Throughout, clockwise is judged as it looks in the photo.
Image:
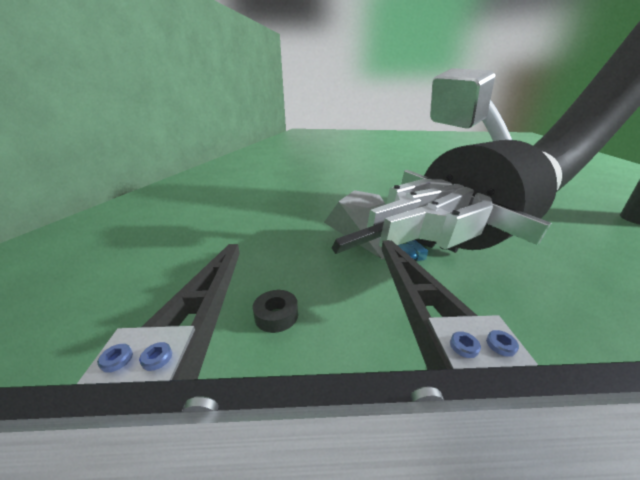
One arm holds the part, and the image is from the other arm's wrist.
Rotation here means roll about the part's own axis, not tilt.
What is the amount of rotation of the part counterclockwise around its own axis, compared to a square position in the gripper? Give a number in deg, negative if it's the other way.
-22
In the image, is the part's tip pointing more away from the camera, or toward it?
Toward
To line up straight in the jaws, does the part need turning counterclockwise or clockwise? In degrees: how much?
22 deg counterclockwise
